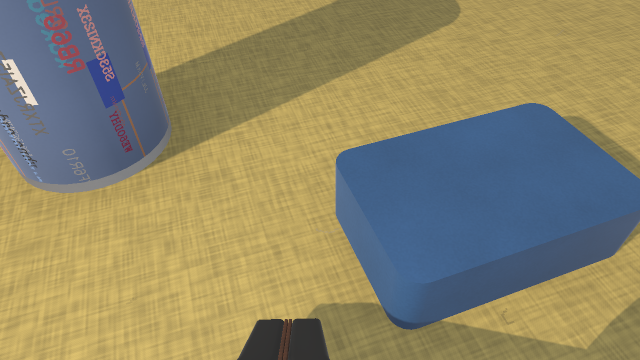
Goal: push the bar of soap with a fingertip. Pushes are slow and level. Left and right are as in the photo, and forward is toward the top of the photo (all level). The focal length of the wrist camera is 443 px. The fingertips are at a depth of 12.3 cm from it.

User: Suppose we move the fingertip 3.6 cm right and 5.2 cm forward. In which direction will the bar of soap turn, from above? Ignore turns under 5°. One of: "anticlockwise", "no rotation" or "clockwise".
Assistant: clockwise

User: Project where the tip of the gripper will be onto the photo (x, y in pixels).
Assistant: (396, 199)

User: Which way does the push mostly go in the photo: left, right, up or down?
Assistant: up

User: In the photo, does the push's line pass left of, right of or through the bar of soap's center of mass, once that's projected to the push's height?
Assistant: Left of it

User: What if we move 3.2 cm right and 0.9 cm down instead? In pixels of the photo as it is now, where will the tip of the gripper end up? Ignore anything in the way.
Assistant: (401, 351)
